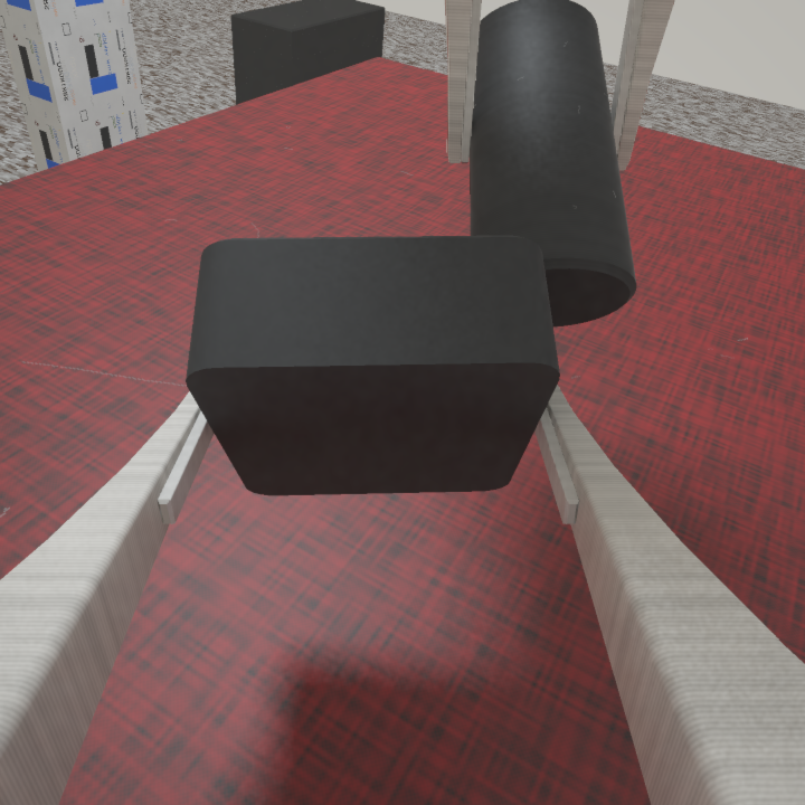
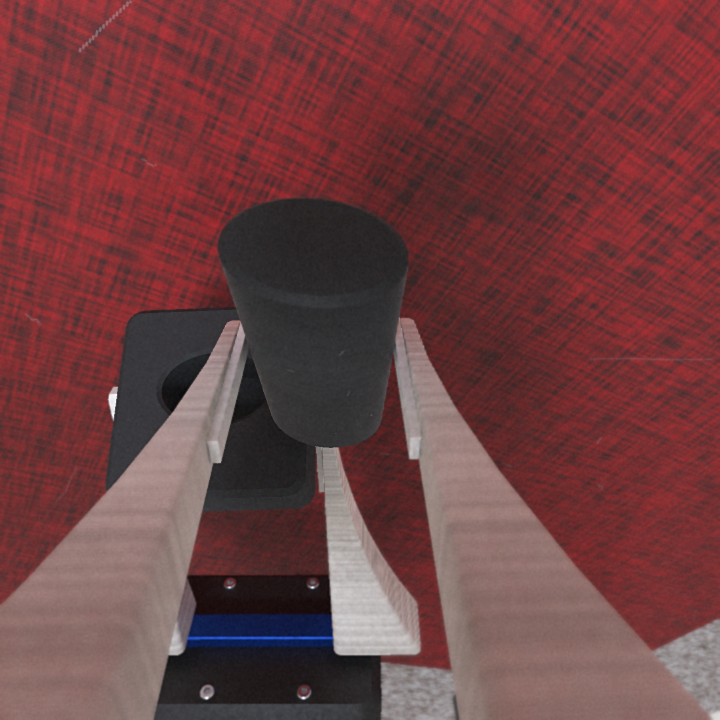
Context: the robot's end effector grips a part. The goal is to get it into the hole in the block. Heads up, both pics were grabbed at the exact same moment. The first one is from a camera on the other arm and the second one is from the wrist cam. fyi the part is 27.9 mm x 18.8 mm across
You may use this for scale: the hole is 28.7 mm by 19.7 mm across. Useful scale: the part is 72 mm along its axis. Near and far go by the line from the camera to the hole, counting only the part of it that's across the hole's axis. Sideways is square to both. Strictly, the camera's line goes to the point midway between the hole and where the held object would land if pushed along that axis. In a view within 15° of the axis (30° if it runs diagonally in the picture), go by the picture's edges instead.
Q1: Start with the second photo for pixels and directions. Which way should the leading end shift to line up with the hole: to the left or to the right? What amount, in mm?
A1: 20.7 mm left

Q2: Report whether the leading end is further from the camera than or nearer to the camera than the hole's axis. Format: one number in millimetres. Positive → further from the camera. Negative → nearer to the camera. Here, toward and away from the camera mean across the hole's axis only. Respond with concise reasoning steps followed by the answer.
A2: The second photo: leading end at [326, 412], hole at [215, 386]
The first photo: leading end at [552, 299], hole at [383, 333]
Let g be the gap along the axis, d the offset away from the second photo's camera, and s the offset to the right in the second photo
s ≈ 20.7 mm
In the second photo it looks -22.0 mm out along the axis: 0.42 g + 0.9 d - 0.14 s = -22.0
In the first photo it looks 5.3 mm out along the axis: 0.85 g - 0.45 d - 0.27 s = 5.3
Solving: g = 1.3 mm, d = -21.8 mm
=> -21.8

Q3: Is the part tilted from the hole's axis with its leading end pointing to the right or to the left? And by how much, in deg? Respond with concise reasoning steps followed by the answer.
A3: Leading end at [326, 412]
50 mm back along its center line: [318, 317]
If it were straight, that would be at [298, 328]
The difference has a component of 23.3 px to the right
At about 5.69 px/mm, that's 23.3 / 5.69 = 4.1 mm
Its tail end leans asin(4.1 / 50) = 5° that way, so its leading end points to the left
=> 5° left

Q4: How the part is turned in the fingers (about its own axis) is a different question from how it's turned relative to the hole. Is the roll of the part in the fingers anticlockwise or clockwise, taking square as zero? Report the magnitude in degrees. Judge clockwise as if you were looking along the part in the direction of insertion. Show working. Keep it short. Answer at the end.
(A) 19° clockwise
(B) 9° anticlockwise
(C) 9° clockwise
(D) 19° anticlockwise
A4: Across its leading end, its midline runs from [276, 405] to [375, 419]
Square in the fingers, that would run from [275, 412] to [376, 411]
So it's rolled about 9° clockwise
=> C

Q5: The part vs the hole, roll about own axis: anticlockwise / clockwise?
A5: clockwise

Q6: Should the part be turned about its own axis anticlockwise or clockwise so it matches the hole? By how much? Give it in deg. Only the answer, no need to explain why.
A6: 9° anticlockwise
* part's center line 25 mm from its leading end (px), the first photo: [544, 192]
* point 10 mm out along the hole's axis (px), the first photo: [382, 287]
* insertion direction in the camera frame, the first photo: [0.03, 0.90, -0.44]
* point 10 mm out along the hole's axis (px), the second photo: [204, 372]
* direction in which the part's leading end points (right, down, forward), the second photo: [-0.02, 0.41, 0.91]
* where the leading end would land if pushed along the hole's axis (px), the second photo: [326, 413]
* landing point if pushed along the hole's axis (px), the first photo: [553, 305]

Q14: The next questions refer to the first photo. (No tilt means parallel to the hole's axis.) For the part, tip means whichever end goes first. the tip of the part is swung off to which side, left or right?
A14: left
